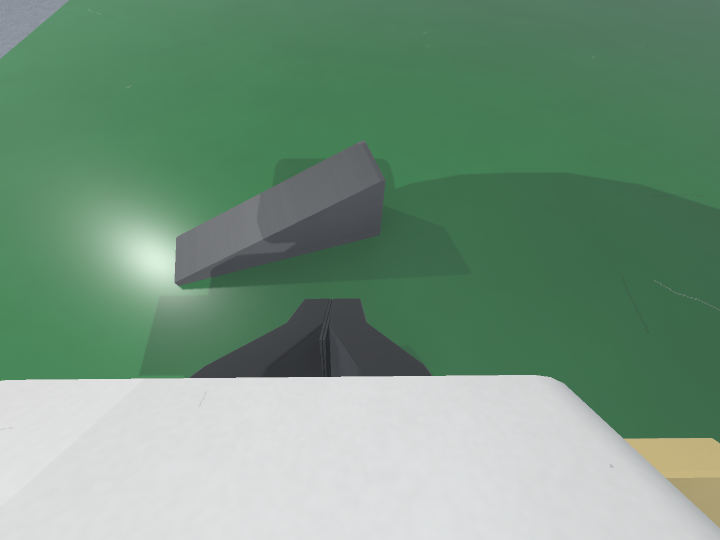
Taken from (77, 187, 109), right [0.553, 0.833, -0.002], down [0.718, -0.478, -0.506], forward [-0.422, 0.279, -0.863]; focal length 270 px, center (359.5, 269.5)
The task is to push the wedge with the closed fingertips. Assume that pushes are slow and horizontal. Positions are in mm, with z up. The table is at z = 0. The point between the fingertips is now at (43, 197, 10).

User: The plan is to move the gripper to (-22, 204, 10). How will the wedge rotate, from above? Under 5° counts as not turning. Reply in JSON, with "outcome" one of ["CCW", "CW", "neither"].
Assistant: {"outcome": "CW"}

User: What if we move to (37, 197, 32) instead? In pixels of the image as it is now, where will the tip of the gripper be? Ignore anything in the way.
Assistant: (317, 285)

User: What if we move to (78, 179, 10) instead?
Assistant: (343, 448)
